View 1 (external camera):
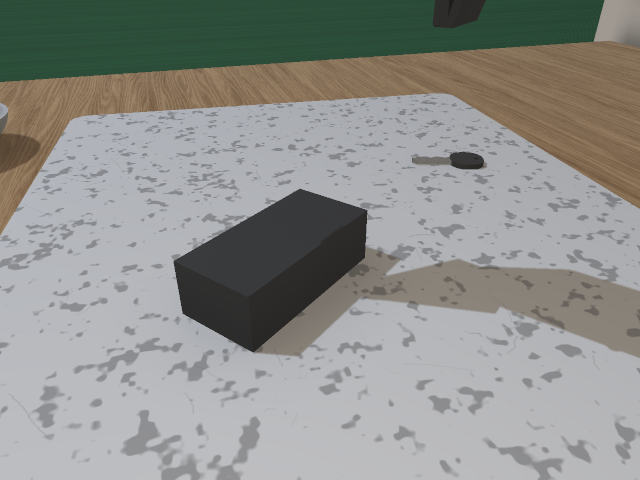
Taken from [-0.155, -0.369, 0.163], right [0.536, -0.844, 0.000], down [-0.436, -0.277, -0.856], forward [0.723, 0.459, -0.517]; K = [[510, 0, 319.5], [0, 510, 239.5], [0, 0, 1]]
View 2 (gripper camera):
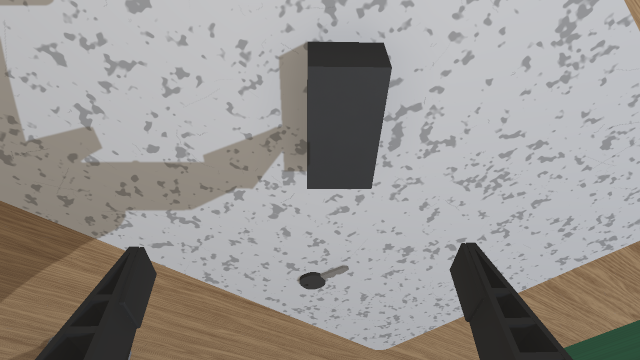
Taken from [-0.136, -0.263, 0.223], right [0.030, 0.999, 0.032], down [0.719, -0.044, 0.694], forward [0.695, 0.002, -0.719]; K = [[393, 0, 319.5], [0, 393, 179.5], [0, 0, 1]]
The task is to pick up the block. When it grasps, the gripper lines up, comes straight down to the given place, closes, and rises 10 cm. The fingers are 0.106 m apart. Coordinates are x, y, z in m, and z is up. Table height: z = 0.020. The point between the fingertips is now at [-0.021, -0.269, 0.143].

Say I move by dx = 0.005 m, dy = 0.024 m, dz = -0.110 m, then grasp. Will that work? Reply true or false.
true

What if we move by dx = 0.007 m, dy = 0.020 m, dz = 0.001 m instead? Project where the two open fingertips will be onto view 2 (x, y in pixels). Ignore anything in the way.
[212, 269] and [505, 265]

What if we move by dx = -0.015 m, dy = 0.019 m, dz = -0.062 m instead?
[223, 116] and [465, 116]

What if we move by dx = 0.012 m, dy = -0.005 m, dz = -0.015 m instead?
[160, 246] and [426, 243]

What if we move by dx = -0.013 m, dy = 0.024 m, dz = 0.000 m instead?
[212, 234] and [533, 231]
